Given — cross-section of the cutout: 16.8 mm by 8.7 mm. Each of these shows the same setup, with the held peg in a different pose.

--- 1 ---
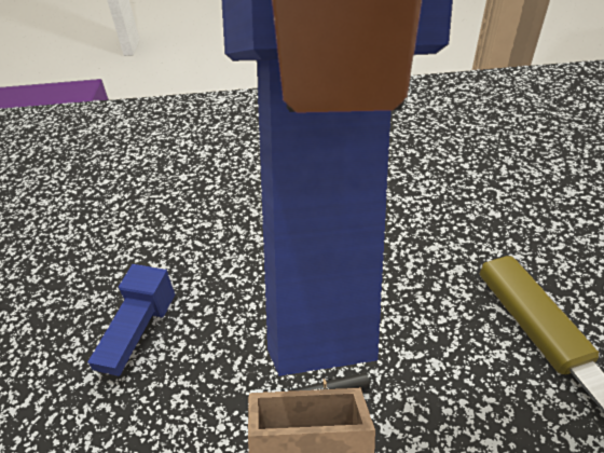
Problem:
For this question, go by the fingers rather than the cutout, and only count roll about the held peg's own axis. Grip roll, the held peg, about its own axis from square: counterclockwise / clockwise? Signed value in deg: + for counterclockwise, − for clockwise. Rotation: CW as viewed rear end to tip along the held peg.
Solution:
20.1
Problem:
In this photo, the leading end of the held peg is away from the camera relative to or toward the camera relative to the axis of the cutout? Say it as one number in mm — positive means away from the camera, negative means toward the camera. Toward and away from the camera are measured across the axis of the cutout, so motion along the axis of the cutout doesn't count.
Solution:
-0.2
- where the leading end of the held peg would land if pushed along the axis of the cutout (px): (321, 411)
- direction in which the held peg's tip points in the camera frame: [0.03, 0.93, 0.36]

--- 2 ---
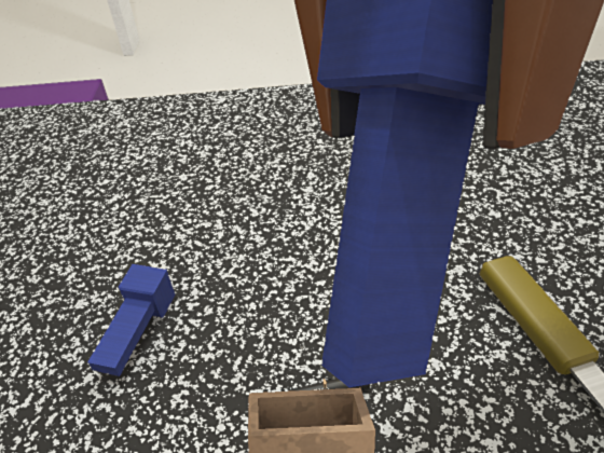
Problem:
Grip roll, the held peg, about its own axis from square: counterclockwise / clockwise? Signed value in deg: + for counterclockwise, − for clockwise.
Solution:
-11.6
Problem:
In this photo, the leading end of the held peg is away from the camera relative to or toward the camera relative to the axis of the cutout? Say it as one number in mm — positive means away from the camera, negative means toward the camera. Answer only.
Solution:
3.8
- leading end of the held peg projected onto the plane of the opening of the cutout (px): (372, 400)
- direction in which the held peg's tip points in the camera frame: [-0.11, 0.97, 0.24]

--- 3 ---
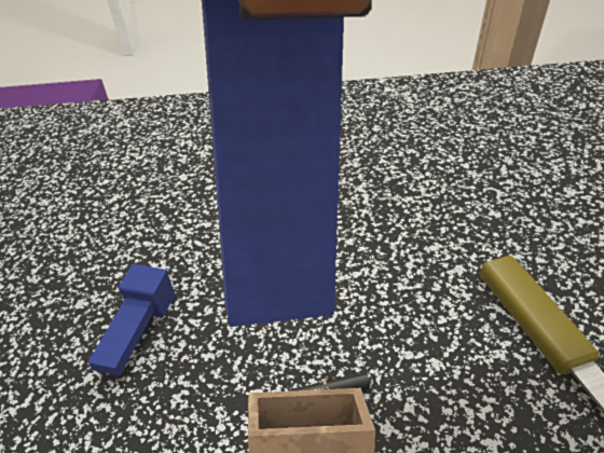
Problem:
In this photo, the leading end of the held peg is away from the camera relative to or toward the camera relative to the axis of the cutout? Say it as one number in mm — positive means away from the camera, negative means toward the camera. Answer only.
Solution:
0.0
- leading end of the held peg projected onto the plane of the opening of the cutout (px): (280, 410)
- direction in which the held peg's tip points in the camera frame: [0.02, 0.90, 0.44]

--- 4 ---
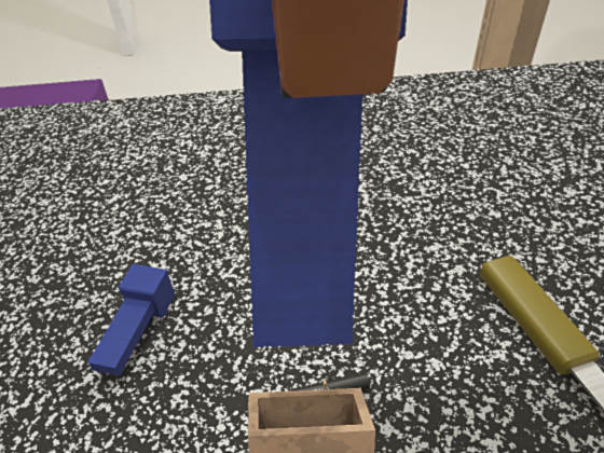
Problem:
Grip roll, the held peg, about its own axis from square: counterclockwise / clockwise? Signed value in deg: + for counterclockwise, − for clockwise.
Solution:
0.0
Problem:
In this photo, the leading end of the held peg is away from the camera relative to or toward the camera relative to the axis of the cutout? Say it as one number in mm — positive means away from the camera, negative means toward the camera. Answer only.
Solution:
4.4
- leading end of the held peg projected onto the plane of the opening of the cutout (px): (301, 395)
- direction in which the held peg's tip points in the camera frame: [0.02, 0.93, 0.37]

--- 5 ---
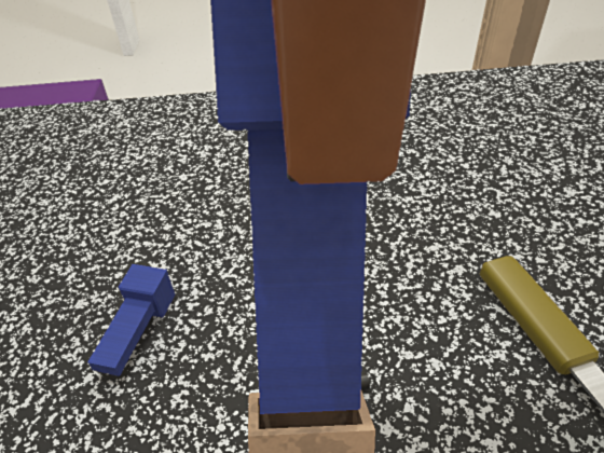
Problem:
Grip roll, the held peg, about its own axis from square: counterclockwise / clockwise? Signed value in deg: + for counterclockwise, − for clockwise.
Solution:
0.0
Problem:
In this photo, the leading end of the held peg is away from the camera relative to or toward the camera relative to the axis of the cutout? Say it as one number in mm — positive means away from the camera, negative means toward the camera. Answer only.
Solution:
0.0
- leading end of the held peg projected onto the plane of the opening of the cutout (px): (308, 410)
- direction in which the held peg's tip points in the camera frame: [0.03, 0.95, 0.32]

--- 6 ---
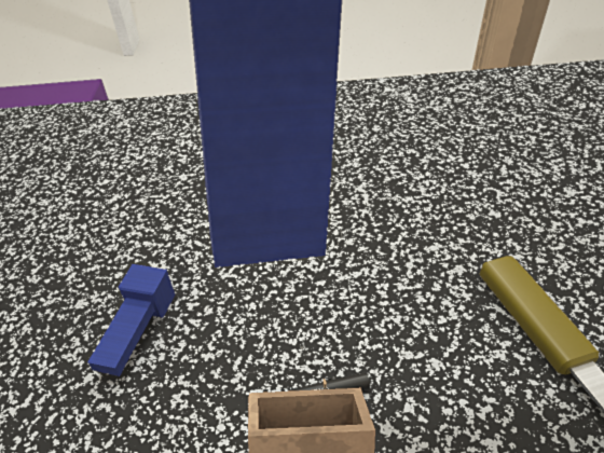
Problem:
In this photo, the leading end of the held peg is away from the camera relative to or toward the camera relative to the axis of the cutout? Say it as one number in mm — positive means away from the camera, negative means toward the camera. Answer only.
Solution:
-0.7
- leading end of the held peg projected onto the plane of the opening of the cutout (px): (272, 413)
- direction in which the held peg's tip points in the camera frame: [0.00, 0.82, 0.57]
